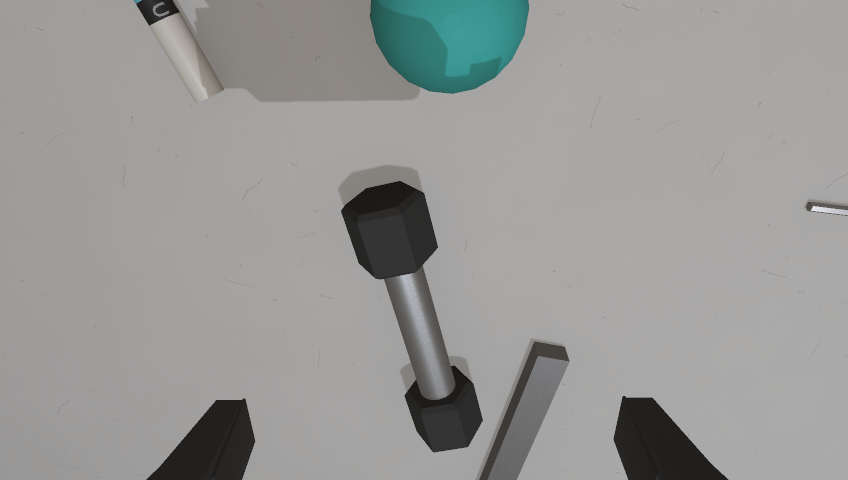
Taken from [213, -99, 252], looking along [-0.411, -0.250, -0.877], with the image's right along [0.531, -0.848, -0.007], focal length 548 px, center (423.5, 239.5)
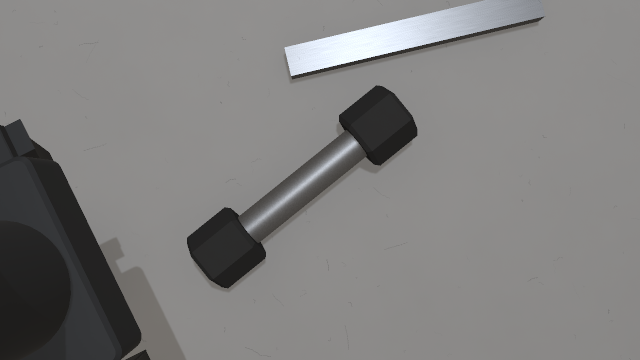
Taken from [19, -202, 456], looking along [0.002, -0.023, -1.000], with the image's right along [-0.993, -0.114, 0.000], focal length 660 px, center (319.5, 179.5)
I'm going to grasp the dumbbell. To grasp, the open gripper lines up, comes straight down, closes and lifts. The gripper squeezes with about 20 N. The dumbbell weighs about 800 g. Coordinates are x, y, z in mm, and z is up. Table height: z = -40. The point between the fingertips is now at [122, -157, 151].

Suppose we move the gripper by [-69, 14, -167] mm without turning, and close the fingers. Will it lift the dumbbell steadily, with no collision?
No.

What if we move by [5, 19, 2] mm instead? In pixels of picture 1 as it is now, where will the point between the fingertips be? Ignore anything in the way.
[377, 382]

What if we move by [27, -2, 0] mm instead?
[501, 355]
